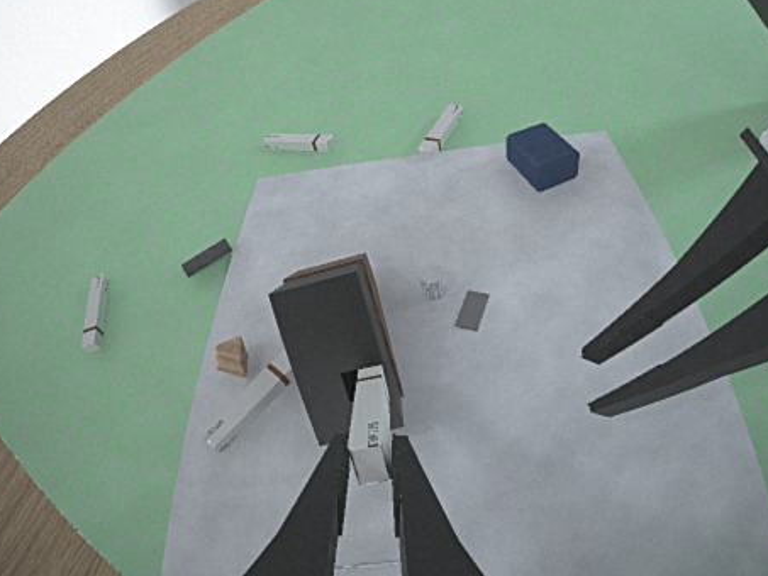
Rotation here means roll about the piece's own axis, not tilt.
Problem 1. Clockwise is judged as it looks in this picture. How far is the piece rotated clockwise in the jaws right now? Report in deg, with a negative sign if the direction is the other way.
-14
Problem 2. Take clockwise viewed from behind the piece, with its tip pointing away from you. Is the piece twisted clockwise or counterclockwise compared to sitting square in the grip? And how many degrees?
counterclockwise, 14°
